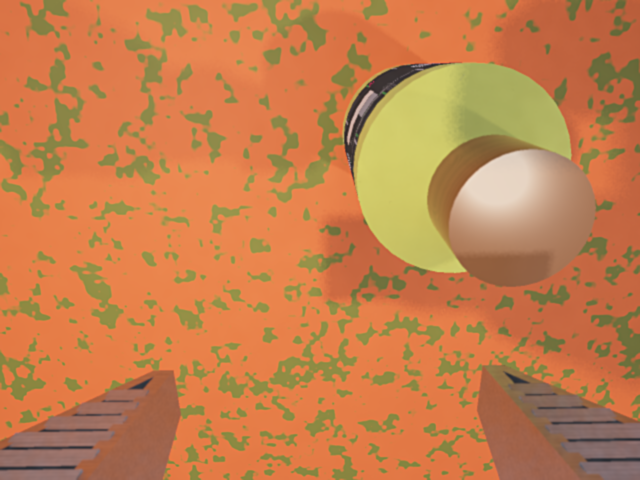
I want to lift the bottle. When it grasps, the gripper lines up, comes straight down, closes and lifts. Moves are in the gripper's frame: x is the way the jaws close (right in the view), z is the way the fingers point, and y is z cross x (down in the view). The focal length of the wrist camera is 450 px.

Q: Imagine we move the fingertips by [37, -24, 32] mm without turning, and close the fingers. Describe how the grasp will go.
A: It's held firmly, and lifts cleanly.
